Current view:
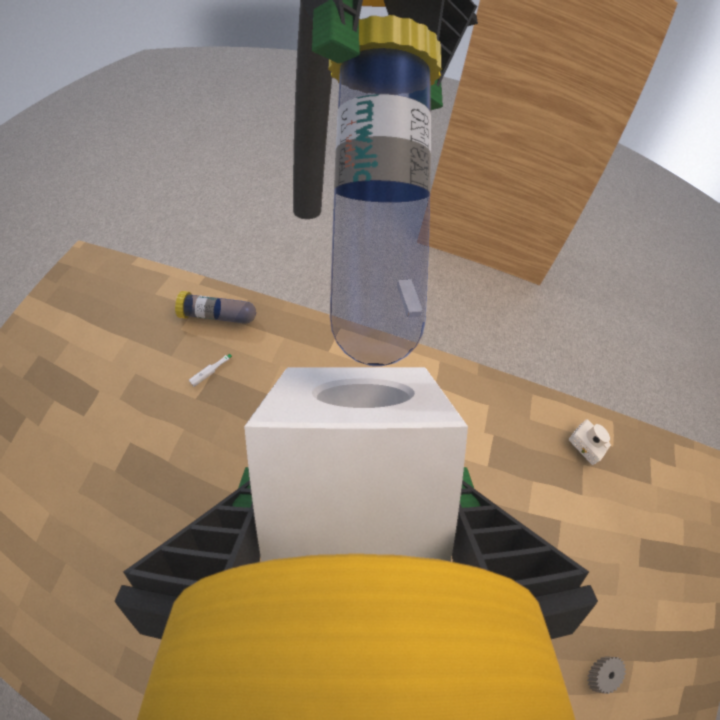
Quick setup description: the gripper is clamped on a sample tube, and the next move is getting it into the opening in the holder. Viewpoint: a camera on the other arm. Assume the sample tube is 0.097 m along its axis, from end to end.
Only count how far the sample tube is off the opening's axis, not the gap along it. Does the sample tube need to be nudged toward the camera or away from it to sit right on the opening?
Away from it

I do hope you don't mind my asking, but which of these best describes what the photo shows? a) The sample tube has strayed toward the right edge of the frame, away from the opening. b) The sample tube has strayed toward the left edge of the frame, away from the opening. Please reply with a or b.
a

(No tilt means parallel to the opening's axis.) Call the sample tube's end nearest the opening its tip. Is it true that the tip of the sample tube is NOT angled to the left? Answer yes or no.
no

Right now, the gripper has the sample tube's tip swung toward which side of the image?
Left

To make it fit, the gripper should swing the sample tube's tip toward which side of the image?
Right
